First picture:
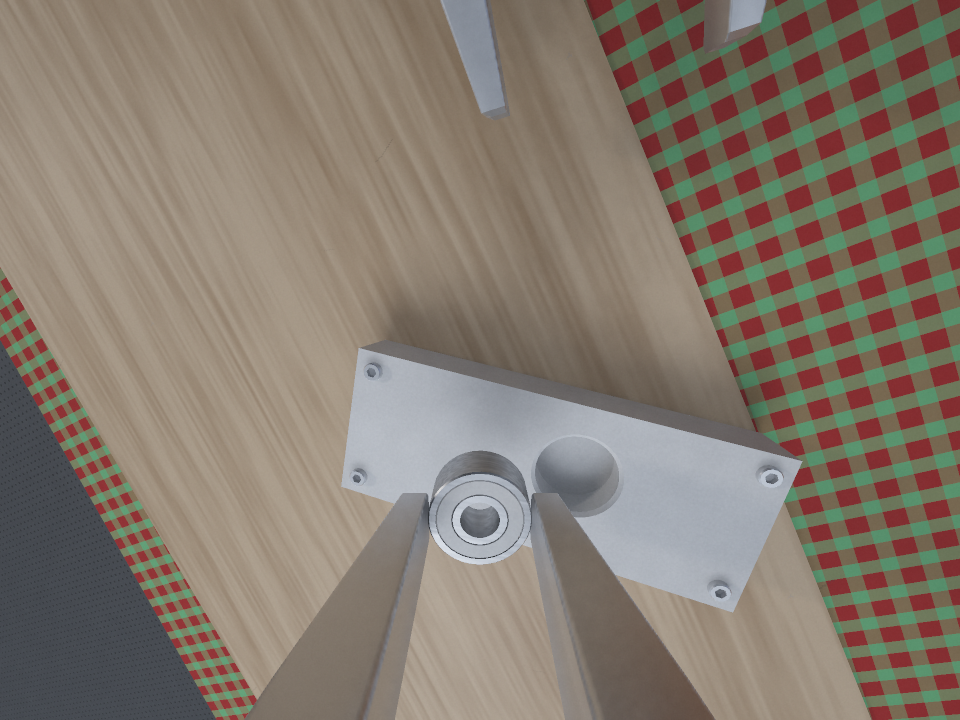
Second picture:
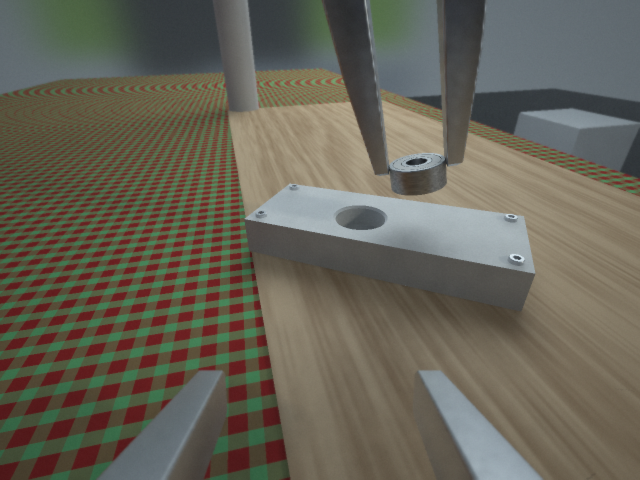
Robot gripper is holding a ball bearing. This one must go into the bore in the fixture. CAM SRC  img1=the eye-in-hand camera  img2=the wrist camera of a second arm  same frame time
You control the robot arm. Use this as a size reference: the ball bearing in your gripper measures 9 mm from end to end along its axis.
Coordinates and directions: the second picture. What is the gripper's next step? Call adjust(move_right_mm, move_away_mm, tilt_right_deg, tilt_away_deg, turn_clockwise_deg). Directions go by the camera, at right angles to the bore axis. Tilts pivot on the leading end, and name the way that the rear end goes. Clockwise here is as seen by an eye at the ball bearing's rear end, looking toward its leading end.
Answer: adjust(-22.6, 2.8, 11, 0, 0)
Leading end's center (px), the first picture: (479, 493)
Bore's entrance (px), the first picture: (576, 476)
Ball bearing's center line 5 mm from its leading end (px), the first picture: (479, 507)
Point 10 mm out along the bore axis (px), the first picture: (579, 498)
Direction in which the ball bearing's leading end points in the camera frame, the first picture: [0.00, -0.20, 0.98]
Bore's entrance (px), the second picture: (360, 216)
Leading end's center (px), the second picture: (418, 184)
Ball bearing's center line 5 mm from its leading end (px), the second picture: (417, 172)
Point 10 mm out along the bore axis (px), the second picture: (361, 195)
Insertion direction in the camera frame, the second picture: [0.02, 0.86, 0.51]
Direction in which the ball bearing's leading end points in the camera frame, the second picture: [0.21, 0.86, 0.46]
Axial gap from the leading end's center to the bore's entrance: 17.5 mm
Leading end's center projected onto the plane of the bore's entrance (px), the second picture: (413, 223)
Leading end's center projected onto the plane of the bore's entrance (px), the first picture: (492, 458)

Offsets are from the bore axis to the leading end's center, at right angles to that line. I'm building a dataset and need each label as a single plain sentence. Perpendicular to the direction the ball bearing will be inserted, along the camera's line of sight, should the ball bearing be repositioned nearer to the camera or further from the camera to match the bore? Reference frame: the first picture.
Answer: It should be repositioned further from the camera.

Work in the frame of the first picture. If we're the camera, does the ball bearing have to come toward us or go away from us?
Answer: away from us
